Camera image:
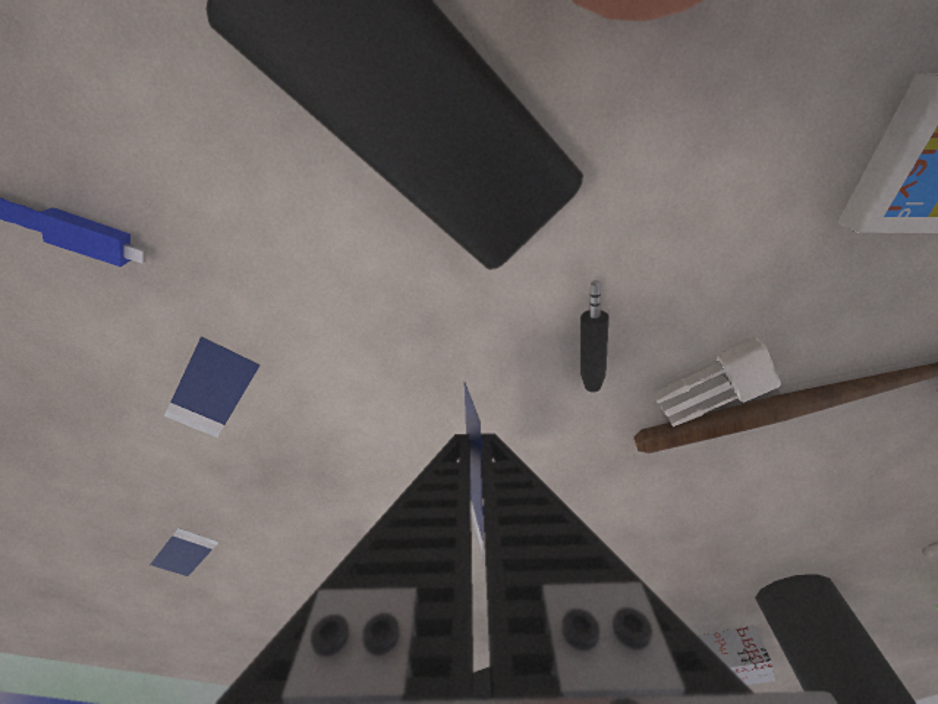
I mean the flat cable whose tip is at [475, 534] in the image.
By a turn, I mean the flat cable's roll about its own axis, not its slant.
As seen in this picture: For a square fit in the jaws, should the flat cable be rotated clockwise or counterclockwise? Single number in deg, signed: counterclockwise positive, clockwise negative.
-11
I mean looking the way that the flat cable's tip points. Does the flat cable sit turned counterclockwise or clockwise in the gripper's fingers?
Counterclockwise
